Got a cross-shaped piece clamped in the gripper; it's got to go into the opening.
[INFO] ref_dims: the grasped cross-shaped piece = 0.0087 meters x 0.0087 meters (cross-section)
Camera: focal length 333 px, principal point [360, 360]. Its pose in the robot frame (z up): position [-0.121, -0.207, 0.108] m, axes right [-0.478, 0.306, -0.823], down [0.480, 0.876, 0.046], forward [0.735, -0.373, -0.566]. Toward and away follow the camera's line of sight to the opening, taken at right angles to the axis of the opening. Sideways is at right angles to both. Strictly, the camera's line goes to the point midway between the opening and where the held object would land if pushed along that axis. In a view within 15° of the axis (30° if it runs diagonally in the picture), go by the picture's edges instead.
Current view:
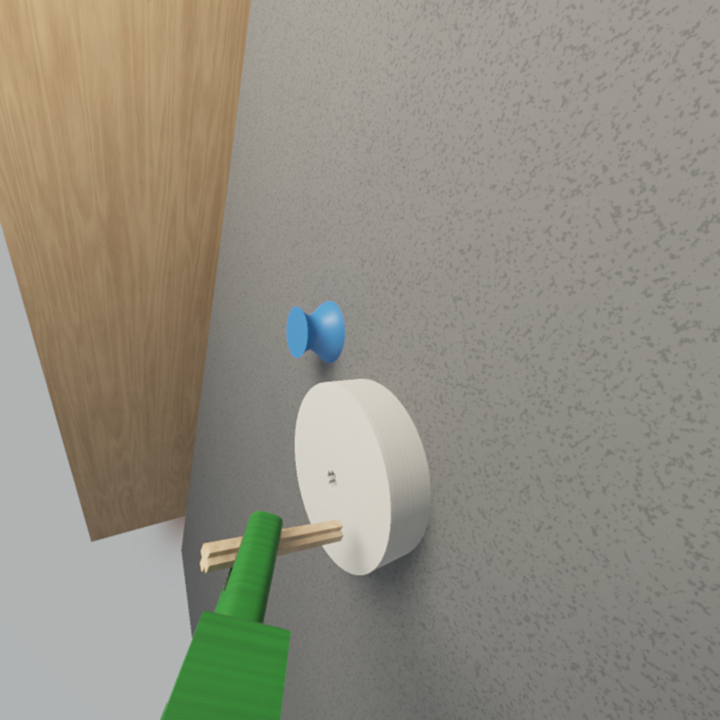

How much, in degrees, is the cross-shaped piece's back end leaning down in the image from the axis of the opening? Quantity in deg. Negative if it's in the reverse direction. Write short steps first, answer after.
Tip at [337, 530]
50 mm back along its center line: [225, 553]
If it were straight, that would be at [220, 576]
The difference has a component of 21.0 px up in the image
At about 3.1 px/mm, that's 21.0 / 3.1 = 6.8 mm
Its back end leans asin(6.8 / 50) = 8° that way, so its tip points down in the image
Final answer: -8
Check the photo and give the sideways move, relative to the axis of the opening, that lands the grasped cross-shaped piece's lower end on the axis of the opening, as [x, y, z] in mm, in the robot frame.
[15.0, -22.9, 0.0]
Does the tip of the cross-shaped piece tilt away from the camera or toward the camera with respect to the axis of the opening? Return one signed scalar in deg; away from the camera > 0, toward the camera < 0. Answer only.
11
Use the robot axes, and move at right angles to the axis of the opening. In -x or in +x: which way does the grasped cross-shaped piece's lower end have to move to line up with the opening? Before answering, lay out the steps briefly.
Move down in the image ≈ -22.6 mm, along [0.02, 1.00, 0.00]
Move away from the camera ≈ 15.5 mm, along [1.00, -0.02, 0.00]
x: -22.6 × 0.02 + 15.5 × 1.0 = 15.0 mm
Final answer: +x
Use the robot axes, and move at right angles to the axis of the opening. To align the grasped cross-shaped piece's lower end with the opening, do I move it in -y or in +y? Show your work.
Move down in the image ≈ -22.6 mm, along [0.02, 1.00, 0.00]
Move away from the camera ≈ 15.5 mm, along [1.00, -0.02, 0.00]
y: -22.6 × 1.0 + 15.5 × -0.02 = -22.9 mm
Final answer: -y
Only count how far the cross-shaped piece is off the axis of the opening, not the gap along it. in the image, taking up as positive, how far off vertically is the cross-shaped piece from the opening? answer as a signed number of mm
-22.6 mm
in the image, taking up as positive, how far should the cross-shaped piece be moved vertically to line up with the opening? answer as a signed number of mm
+22.6 mm
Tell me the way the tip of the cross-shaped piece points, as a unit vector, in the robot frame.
[0.19, 0.13, -0.97]
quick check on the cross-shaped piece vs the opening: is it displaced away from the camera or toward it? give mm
toward the camera, 15.5 mm
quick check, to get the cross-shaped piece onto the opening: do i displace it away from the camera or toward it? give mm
away from the camera, 15.5 mm
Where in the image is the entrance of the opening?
[332, 479]
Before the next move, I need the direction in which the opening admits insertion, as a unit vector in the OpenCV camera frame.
[0.82, -0.05, 0.57]
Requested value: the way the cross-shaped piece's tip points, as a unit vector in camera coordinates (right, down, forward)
[0.75, 0.16, 0.64]
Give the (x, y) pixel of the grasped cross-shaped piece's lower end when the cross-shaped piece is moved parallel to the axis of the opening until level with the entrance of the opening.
[358, 522]
